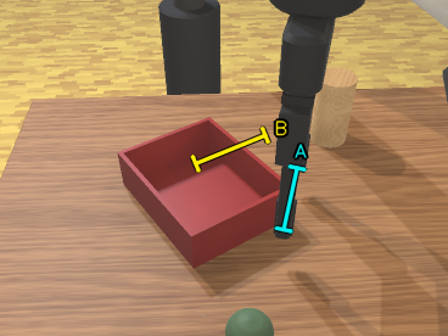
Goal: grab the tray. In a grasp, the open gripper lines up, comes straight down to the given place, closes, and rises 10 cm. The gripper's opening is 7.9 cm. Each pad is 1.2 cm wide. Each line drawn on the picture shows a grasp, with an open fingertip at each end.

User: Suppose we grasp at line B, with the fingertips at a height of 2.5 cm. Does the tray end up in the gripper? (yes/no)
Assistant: yes
